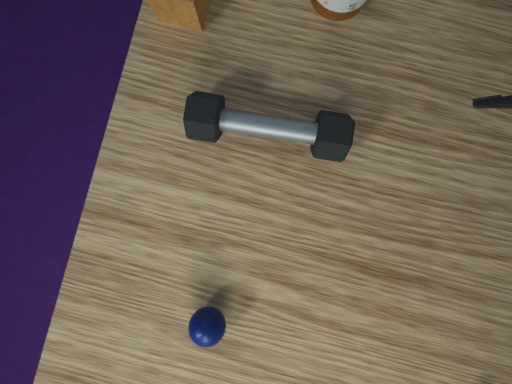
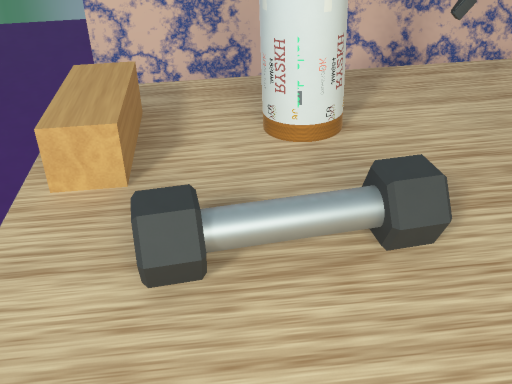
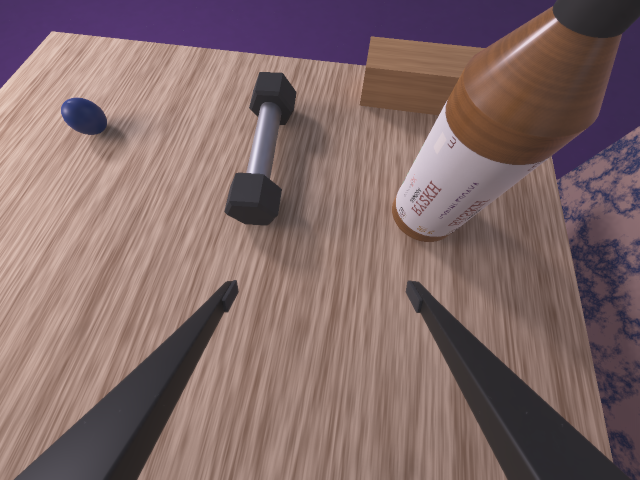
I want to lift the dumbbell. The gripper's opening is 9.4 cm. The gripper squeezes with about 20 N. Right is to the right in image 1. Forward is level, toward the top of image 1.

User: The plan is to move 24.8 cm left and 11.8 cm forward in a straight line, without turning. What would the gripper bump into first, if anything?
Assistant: The bottle
